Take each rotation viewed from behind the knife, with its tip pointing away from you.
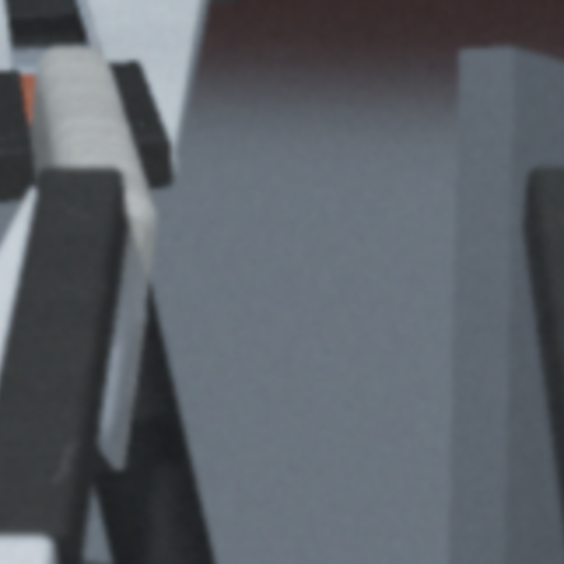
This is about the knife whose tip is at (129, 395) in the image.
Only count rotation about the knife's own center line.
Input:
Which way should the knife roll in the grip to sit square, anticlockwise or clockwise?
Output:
clockwise
